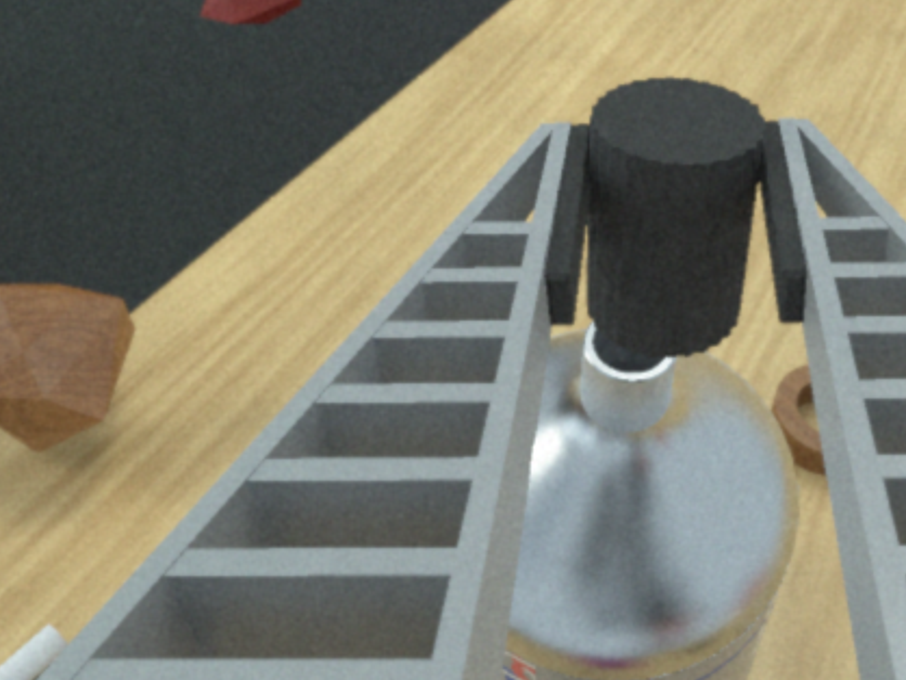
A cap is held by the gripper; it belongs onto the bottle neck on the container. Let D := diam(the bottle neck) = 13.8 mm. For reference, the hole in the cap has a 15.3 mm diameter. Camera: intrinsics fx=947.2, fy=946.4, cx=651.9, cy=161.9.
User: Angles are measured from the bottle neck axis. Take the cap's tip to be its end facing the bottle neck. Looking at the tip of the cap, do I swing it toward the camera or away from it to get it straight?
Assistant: Away

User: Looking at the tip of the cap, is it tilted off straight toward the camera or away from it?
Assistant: Toward

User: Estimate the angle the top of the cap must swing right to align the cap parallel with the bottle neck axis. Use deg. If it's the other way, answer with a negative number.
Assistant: 2

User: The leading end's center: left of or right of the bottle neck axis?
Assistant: right

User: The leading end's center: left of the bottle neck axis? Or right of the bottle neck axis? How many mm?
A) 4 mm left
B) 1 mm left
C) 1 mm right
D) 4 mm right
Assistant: D

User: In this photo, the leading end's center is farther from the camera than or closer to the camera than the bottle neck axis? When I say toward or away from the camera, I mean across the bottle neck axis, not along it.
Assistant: closer

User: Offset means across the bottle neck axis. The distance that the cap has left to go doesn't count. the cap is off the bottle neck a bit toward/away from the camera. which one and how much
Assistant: toward, 11 mm

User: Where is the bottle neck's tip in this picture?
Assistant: (630, 342)

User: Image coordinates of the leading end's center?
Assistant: (663, 303)

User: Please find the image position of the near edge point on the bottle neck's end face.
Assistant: (625, 380)

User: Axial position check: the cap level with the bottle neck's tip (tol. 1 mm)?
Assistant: no

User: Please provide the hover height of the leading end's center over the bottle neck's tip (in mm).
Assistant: 22 mm

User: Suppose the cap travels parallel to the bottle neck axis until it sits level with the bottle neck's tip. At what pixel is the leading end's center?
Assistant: (648, 409)

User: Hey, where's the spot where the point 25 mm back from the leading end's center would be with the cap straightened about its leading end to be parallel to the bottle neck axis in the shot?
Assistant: (685, 144)

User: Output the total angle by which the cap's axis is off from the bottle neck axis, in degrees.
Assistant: 8°
